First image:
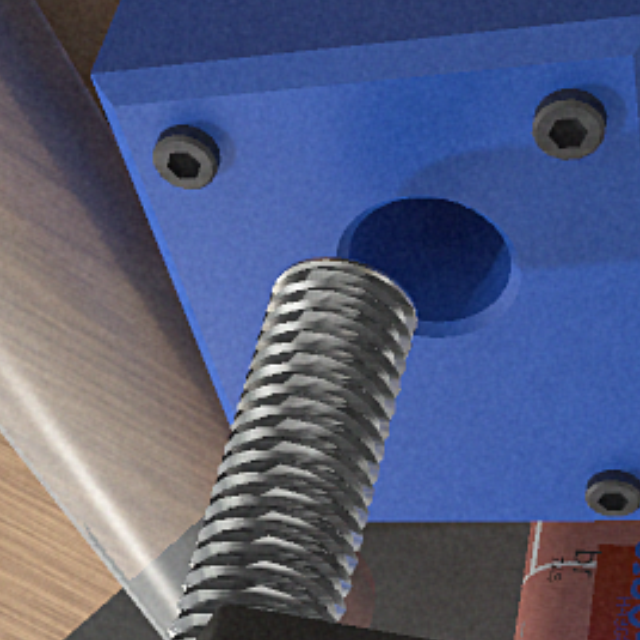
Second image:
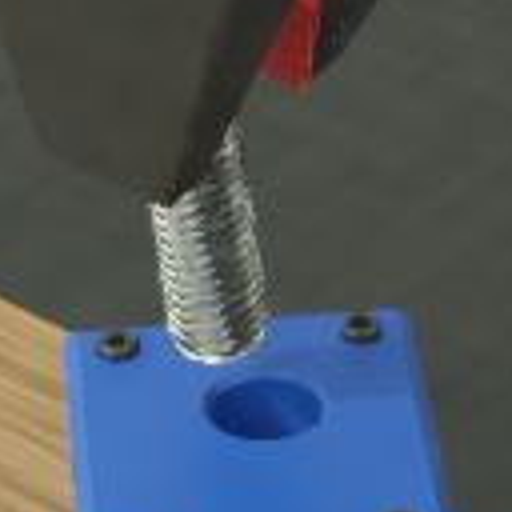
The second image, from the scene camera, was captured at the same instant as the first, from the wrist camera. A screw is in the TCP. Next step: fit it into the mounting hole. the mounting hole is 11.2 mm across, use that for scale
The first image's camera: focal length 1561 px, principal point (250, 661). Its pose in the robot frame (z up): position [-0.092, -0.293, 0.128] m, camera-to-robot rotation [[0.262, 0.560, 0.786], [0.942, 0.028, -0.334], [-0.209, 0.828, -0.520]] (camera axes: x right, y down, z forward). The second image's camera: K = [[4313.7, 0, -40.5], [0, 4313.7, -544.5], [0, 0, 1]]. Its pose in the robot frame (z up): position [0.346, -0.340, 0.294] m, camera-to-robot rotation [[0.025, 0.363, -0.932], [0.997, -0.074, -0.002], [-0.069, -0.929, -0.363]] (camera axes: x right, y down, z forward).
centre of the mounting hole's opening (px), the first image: (427, 270)
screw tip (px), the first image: (345, 302)
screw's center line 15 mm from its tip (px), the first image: (291, 498)
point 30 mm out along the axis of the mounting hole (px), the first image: (350, 629)
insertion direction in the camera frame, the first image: [0.21, -0.83, 0.52]
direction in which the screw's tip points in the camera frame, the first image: [0.25, -0.89, 0.38]
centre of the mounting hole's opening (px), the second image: (265, 403)
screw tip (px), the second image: (220, 333)
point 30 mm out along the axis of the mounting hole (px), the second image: (252, 141)
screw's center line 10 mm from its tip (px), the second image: (209, 256)
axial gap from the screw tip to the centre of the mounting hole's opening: 6.4 mm
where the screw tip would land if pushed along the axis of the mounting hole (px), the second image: (223, 387)
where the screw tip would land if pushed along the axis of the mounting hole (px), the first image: (362, 235)

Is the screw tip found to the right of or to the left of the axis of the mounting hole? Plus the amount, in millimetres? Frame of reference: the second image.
left, 4.1 mm

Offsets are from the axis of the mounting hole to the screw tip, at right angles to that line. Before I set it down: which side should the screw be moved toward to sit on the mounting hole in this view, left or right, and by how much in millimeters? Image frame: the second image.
Right, 4.1 millimeters

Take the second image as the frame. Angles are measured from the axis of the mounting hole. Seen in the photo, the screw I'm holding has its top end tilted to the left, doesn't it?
Yes

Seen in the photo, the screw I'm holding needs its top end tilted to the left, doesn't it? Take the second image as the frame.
No

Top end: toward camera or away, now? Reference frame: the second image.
toward

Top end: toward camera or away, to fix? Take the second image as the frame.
away

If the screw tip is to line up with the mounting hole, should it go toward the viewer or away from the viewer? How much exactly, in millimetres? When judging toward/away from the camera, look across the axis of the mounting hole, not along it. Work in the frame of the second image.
toward, 3.1 mm

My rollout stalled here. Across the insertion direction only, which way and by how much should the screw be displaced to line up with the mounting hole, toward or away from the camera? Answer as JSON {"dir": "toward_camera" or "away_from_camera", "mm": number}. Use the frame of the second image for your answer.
{"dir": "toward_camera", "mm": 3.1}

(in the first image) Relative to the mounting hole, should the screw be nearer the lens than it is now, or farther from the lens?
Farther

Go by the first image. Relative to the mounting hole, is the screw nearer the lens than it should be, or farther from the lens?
Nearer
